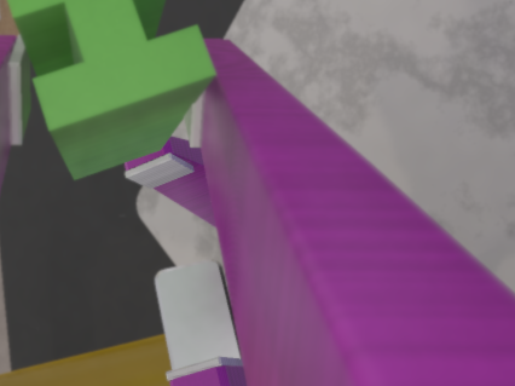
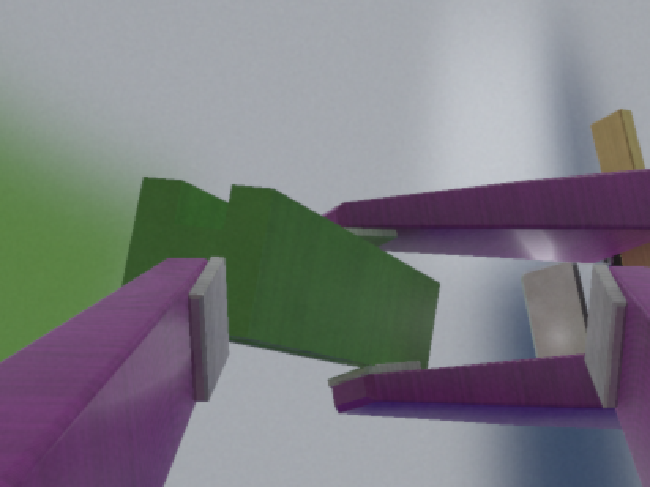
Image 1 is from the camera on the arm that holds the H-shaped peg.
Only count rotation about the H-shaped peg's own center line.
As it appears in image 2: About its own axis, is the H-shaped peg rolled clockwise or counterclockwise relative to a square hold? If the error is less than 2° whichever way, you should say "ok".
Clockwise
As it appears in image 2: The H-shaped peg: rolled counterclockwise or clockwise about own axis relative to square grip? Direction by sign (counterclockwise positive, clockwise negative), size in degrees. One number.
-19.7
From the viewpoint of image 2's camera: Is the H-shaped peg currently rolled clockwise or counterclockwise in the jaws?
Clockwise
